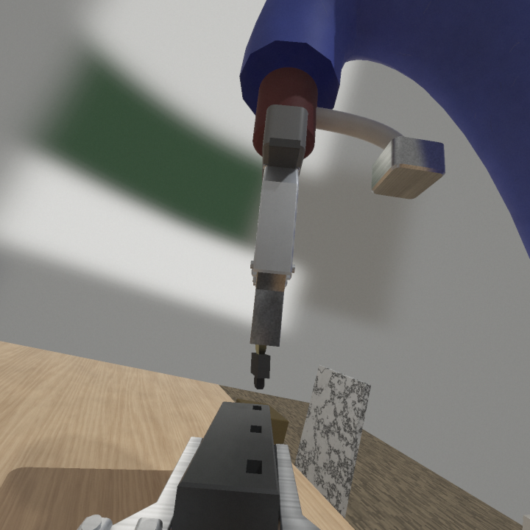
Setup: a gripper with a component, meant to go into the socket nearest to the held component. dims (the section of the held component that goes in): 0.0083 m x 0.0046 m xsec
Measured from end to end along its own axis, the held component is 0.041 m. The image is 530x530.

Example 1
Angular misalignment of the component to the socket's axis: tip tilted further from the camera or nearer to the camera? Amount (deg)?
Nearer, 1°

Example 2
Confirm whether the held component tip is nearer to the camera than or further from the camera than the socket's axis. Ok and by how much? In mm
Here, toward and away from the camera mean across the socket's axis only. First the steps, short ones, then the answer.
Tip at (258, 388), socket at (257, 407)
Gap along the axis ≈ 10.2 mm
Pushed straight in, it lands at (257, 407)
Its miss has a component of 0.1 px further from the camera
Scale that way ≈ 0.5 px/mm
Offset = 0.1 / 0.5 = 0.2 mm
Final answer: Further, 0.2 mm

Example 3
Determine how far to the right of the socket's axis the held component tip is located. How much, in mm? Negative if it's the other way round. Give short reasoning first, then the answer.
Tip at (258, 388), socket at (257, 407)
Gap along the axis ≈ 10.2 mm
Pushed straight in, it lands at (257, 407)
Its miss has a component of 0.3 px to the right
Scale that way ≈ 1.76 px/mm
Offset = 0.3 / 1.76 = 0.2 mm
Final answer: +0.2

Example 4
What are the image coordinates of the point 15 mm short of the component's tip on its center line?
(260, 360)

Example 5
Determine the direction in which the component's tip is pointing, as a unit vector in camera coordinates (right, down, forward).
[-0.04, 0.97, -0.26]

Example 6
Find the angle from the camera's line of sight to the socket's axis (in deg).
76°

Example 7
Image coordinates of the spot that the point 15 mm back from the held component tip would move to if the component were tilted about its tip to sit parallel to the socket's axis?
(261, 360)
